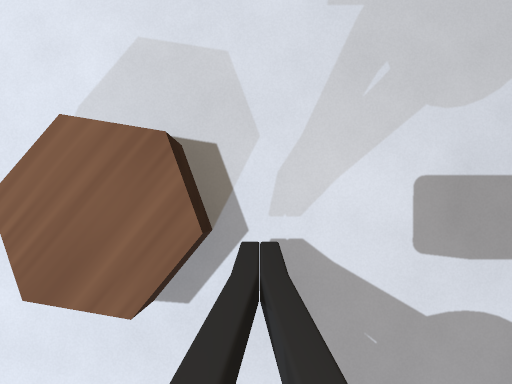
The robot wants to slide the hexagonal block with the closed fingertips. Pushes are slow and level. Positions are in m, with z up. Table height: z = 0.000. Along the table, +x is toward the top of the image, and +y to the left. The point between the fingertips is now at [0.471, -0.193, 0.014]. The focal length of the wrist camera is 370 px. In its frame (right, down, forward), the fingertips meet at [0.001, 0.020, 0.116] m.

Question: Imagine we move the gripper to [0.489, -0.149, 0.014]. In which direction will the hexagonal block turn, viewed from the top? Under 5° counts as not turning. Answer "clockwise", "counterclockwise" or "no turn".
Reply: counterclockwise
